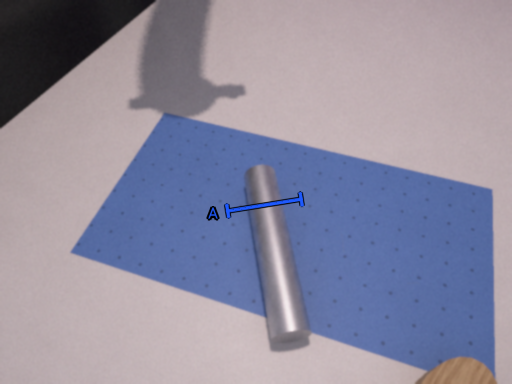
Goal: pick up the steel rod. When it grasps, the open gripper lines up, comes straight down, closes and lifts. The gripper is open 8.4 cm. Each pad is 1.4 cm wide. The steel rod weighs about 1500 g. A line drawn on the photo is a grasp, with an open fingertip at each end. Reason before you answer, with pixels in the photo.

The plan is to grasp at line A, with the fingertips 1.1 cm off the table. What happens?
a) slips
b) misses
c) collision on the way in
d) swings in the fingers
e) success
Open fingertips: (227, 210) and (301, 199)
Way in: clear.
The fingers overlap it by 2.6 cm from their tips.
Width at the pads: 3.6 cm
Once gripped, the pads press on it head-on.
Weight: about 1500 g
Center of mass: (273, 245), 5.5 cm horizontally from the middle of where it's gripped
That's more twist than the pads can resist.
Answer: d
